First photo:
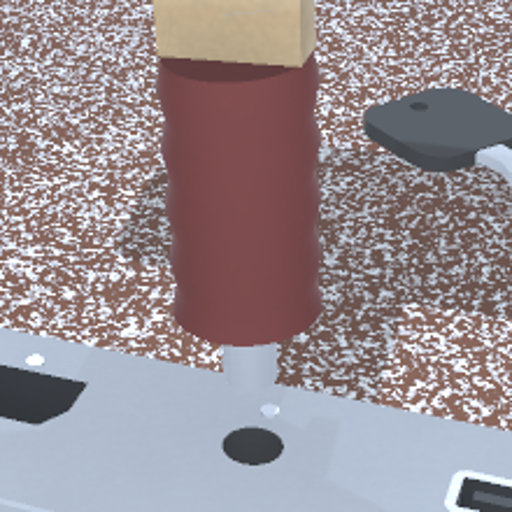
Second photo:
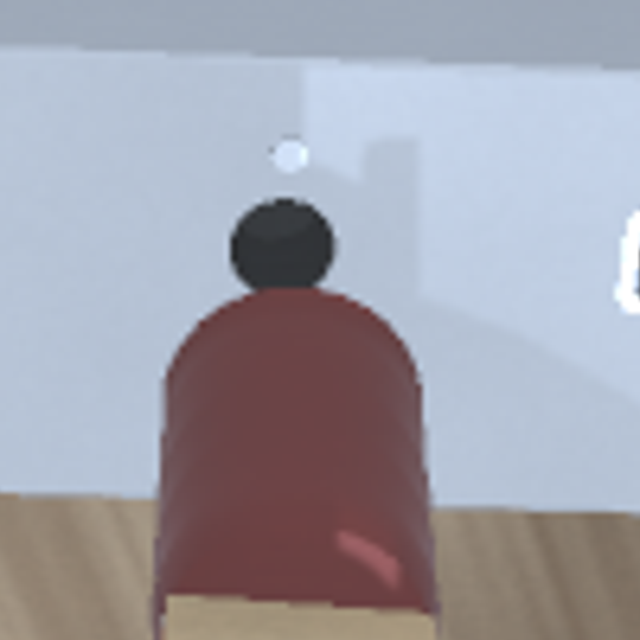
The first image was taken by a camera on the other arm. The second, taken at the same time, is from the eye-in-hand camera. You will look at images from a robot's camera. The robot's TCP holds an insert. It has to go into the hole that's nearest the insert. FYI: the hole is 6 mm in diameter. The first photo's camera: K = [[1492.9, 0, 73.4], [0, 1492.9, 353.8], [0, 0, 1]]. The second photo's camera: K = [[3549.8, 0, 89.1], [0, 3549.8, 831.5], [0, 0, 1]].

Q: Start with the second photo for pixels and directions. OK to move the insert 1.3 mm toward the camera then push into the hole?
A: No. Tilt the insert's rear end 4° right, pivoting on its tip. Then make that move, and push it straight in.

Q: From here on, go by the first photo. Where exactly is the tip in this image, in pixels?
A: [250, 377]

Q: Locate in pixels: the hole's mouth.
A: [252, 445]

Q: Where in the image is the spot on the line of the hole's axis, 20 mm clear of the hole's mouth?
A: [258, 279]

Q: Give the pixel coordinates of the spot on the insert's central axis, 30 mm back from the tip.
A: [237, 93]

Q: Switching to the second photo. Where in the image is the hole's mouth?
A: [282, 249]

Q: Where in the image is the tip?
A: [290, 340]

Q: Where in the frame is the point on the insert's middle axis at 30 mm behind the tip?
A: [294, 603]

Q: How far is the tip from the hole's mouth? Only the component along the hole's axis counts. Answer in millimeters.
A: 9.5 mm

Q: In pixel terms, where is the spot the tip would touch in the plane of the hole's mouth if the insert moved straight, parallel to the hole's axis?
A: [279, 270]

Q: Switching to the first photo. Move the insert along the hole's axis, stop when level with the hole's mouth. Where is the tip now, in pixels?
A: [248, 453]
